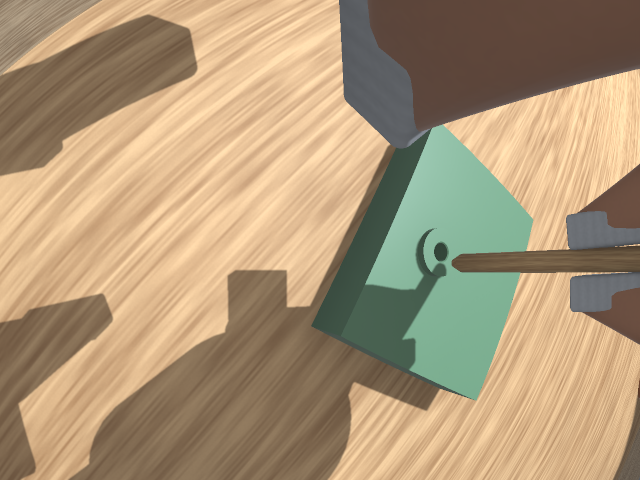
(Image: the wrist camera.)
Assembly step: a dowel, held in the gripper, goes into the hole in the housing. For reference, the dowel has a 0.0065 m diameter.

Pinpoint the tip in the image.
x=454, y=263

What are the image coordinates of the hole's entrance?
x=441, y=252

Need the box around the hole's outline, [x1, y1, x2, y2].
[434, 242, 448, 261]

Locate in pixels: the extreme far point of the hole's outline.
x=448, y=251

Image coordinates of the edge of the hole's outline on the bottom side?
x=442, y=261

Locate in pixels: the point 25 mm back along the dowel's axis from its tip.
x=512, y=262

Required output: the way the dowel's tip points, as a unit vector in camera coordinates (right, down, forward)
[-0.46, 0.06, 0.88]

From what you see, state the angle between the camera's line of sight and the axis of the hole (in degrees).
44°

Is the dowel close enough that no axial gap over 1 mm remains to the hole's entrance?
no

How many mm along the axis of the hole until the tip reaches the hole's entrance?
4 mm

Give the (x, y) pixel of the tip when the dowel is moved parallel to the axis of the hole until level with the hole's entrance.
x=445, y=263

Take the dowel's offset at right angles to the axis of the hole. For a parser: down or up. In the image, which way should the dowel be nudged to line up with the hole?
up

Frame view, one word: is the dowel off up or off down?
down

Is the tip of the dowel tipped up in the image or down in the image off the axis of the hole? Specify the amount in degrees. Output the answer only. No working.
up, 1°

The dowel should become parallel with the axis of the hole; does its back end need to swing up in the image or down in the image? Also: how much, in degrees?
up, 1°

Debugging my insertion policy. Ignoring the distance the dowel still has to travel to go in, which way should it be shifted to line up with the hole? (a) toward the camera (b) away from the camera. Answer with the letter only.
a

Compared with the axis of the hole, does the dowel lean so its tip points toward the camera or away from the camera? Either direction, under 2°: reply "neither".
toward

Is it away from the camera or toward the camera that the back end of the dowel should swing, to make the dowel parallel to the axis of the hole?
toward
